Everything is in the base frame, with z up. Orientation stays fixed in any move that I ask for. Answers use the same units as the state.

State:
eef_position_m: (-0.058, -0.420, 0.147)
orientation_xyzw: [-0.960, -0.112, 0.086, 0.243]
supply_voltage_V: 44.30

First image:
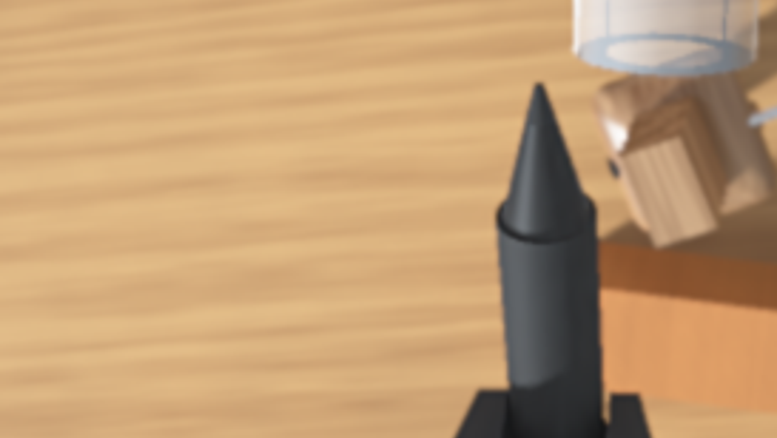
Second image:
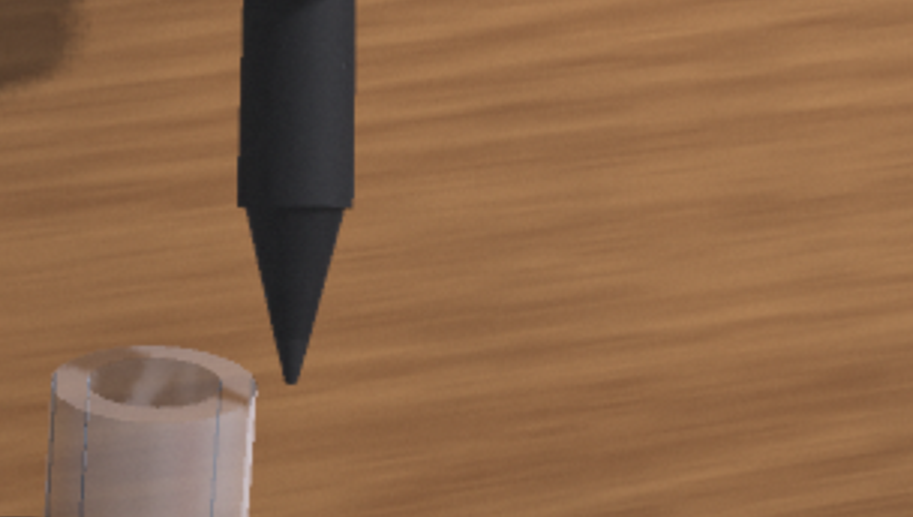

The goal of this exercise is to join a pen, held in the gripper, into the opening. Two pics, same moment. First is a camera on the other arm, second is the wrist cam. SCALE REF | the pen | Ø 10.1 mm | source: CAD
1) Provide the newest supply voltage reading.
44.30 V
